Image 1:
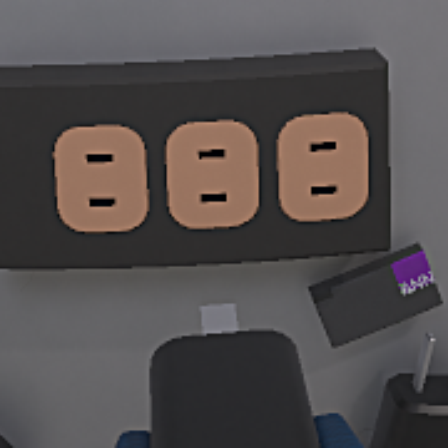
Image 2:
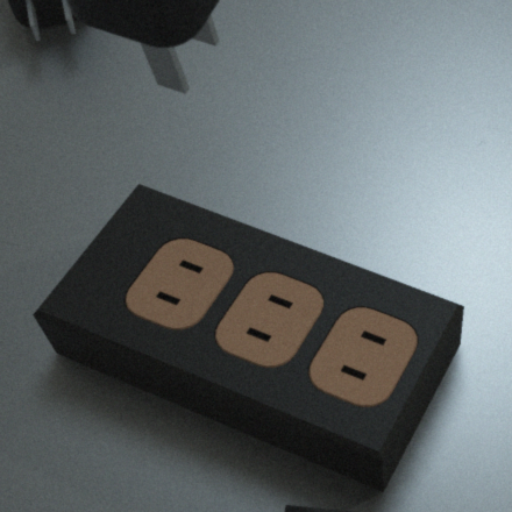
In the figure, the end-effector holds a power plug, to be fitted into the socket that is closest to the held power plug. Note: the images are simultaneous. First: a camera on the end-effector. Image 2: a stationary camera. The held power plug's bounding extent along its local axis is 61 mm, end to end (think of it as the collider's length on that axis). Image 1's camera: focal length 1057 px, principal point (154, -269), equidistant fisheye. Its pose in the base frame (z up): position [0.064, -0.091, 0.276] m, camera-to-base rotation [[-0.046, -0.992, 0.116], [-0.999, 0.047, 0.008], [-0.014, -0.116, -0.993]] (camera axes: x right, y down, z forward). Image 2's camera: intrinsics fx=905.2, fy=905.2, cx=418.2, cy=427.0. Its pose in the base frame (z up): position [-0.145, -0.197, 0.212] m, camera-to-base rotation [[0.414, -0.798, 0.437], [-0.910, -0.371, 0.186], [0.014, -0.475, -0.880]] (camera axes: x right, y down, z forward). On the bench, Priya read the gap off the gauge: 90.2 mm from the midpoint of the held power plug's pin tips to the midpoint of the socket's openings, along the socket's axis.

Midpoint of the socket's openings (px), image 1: (212, 176)
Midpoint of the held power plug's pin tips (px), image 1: (219, 333)
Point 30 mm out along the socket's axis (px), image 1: (217, 212)
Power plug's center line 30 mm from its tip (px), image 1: (230, 429)
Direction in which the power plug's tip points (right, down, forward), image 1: [-0.01, -0.02, 1.00]
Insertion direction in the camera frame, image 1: [0.01, 0.12, 0.99]
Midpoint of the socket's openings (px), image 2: (269, 317)
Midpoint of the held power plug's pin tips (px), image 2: (189, 63)
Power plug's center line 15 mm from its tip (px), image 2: (167, 3)
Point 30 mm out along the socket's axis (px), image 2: (254, 250)
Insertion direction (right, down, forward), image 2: [-0.01, 0.48, 0.88]
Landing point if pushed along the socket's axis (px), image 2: (255, 325)
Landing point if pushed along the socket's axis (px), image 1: (204, 190)
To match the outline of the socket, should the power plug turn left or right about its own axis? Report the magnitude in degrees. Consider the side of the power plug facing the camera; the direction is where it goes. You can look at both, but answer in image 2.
Left, 2°
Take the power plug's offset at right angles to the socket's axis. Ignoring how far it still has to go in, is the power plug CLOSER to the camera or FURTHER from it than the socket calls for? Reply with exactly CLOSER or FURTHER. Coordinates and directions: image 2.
CLOSER
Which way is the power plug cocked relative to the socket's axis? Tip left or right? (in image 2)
Right
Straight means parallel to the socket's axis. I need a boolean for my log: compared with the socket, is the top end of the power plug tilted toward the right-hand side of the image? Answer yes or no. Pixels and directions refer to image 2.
no
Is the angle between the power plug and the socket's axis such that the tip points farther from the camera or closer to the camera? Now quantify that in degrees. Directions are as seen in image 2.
Farther, 6°
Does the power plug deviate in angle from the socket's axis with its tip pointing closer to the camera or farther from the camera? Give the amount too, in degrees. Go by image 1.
Closer, 8°
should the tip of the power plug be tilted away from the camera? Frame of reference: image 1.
yes
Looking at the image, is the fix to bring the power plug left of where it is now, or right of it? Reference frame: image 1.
The fix is to bring it right.
